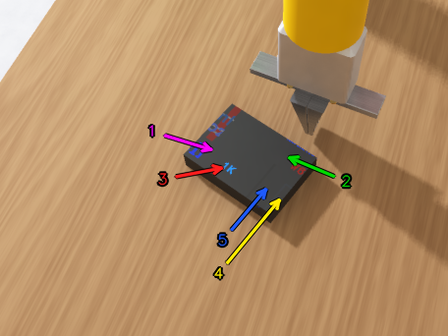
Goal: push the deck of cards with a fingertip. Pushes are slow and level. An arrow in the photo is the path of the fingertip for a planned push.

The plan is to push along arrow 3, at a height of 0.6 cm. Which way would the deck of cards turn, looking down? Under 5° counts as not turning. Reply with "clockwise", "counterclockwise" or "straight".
clockwise
